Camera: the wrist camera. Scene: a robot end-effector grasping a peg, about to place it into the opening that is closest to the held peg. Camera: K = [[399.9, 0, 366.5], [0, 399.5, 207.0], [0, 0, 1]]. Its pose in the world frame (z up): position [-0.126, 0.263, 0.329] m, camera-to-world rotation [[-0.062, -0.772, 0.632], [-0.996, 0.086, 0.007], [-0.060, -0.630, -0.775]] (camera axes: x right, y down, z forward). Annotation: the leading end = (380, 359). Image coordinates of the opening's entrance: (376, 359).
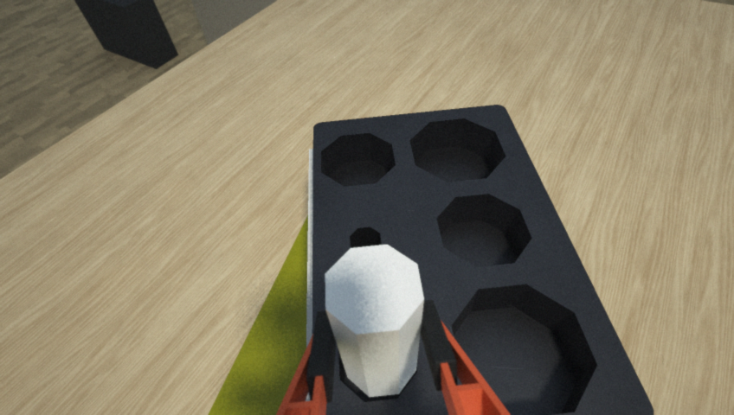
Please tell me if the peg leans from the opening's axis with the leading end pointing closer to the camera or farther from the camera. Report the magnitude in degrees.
0 degrees

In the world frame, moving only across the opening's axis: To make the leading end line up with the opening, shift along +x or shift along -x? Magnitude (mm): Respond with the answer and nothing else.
+x, 1.3 mm

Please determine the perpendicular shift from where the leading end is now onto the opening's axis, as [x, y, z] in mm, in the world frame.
[1.3, 1.6, 0.0]

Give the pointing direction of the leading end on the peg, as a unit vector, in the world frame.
[0.00, 0.00, -1.00]

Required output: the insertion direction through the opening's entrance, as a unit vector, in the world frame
[0.00, 0.00, -1.00]

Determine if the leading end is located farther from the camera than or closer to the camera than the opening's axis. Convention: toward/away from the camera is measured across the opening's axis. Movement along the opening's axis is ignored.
Closer

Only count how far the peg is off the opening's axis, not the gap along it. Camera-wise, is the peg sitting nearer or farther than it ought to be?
nearer

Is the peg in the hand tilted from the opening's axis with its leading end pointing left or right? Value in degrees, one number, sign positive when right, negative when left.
0
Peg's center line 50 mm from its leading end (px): (375, 313)
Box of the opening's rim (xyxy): [338, 322, 416, 401]
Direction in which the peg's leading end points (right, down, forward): [0.06, 0.63, 0.77]
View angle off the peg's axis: 19 degrees
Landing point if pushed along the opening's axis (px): (380, 361)
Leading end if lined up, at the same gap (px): (376, 357)
